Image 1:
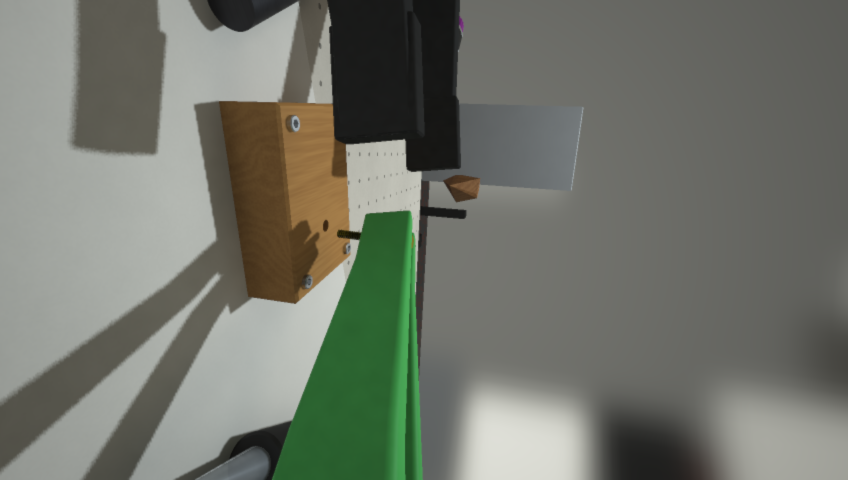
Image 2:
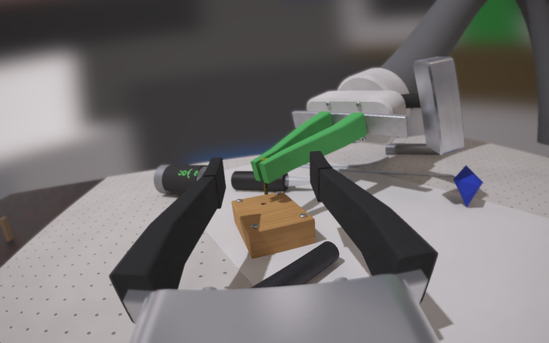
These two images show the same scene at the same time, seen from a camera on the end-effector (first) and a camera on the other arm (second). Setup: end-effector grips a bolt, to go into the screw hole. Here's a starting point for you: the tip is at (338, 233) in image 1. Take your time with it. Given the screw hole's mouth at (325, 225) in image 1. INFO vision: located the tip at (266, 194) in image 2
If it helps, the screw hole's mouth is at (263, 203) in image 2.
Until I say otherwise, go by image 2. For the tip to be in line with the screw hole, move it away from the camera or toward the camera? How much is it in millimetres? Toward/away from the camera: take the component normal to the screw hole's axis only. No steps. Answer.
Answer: Toward, 2.0 mm
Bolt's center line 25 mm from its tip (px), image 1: (407, 242)
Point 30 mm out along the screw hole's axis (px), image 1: (407, 233)
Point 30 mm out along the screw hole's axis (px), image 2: (259, 163)
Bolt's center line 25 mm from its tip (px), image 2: (264, 160)
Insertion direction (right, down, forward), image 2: [0.09, 0.96, 0.26]
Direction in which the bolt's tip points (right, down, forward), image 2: [0.03, 0.97, 0.24]
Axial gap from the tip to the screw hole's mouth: 6.3 mm
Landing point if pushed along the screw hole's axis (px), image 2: (267, 202)
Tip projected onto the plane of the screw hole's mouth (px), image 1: (321, 231)

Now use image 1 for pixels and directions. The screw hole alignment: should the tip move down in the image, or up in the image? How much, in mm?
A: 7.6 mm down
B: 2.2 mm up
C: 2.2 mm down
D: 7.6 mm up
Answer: B

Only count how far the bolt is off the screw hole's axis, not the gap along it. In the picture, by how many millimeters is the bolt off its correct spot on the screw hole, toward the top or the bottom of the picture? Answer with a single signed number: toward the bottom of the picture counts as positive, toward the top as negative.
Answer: +2.2 mm
